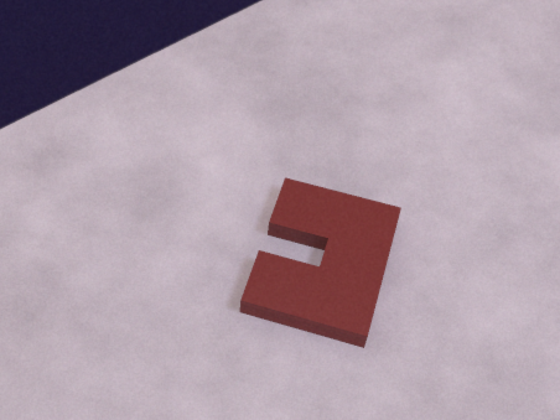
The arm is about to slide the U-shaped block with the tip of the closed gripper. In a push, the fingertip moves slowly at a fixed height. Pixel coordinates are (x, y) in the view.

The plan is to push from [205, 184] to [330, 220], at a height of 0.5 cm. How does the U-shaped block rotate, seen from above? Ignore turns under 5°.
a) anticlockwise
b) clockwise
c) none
b
